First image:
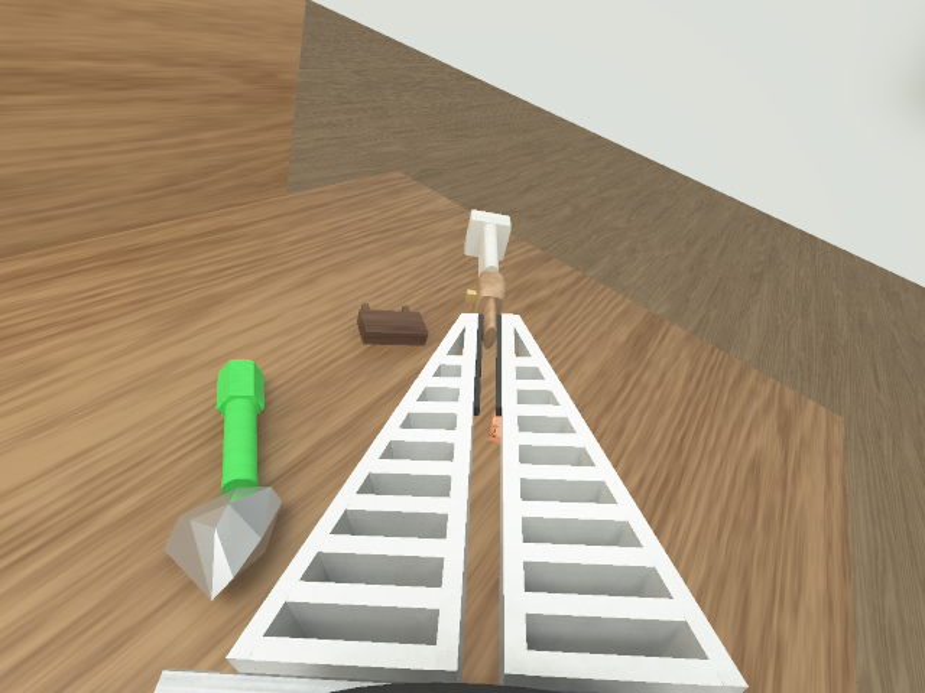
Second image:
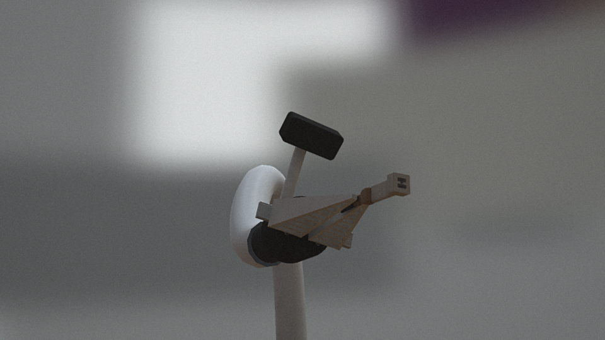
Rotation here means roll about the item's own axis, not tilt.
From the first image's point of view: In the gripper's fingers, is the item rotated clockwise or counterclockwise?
Clockwise
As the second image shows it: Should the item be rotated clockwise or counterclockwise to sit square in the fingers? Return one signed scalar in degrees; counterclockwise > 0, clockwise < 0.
-11
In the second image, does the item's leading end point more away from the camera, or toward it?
Toward
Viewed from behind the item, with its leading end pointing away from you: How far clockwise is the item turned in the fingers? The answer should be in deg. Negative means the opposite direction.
11
